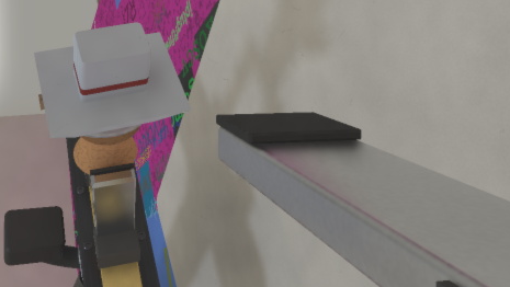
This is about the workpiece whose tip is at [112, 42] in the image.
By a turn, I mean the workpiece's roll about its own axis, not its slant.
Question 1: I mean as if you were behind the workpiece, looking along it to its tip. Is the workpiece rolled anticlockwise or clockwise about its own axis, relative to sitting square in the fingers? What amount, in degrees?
5° clockwise
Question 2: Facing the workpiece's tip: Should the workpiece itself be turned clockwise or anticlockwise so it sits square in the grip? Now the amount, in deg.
5° clockwise
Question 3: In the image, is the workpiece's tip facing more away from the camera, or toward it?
toward
